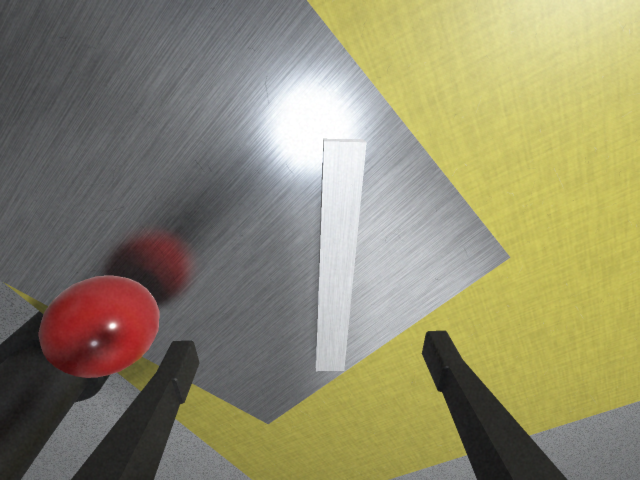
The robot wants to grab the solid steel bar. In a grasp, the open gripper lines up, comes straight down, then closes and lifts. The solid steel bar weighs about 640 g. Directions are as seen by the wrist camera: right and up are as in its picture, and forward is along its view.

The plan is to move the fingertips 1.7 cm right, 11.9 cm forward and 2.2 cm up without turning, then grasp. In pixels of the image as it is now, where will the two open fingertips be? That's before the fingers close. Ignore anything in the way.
[274, 273] and [395, 270]

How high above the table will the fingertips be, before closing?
0.6 cm

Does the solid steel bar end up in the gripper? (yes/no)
yes
